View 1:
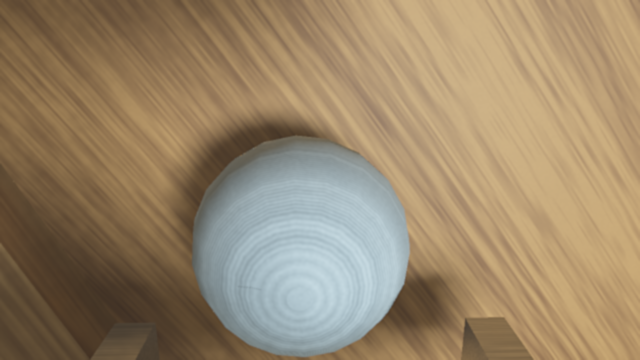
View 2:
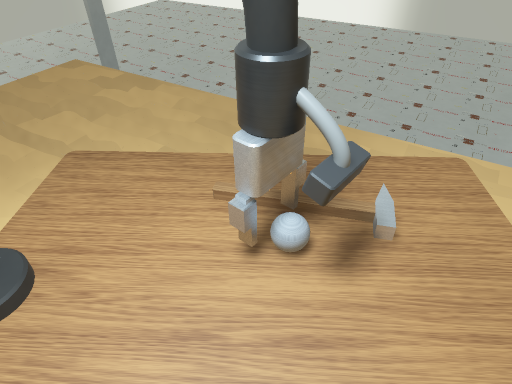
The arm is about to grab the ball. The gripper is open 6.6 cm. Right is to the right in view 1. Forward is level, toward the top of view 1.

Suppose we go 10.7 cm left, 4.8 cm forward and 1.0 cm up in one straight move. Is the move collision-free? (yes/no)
no
